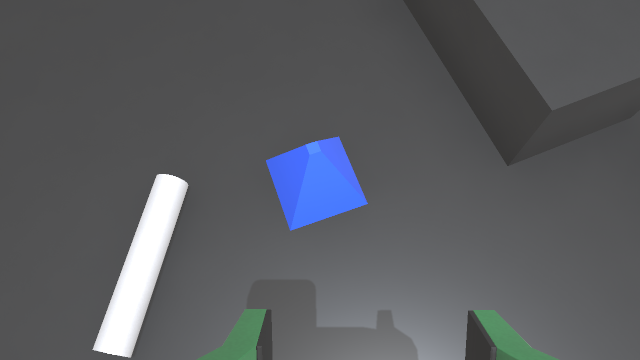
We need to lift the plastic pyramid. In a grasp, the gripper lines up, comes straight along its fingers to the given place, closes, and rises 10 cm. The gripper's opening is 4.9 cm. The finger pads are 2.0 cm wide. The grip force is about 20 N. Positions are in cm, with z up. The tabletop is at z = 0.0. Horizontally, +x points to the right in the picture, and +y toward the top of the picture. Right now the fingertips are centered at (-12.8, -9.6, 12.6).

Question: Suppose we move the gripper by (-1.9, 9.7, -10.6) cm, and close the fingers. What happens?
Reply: It slips out of the fingers as they lift.

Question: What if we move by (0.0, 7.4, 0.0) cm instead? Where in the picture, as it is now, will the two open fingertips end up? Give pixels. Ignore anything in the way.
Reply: (281, 101) and (436, 100)

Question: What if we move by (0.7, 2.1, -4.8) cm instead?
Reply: (309, 294) and (443, 294)

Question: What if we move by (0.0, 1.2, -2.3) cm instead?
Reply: (282, 310) and (440, 311)

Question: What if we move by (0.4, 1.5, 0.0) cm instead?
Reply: (290, 286) and (474, 287)

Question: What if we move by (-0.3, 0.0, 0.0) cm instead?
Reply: (259, 345) and (452, 346)

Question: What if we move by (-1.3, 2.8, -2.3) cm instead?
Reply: (243, 258) and (395, 258)
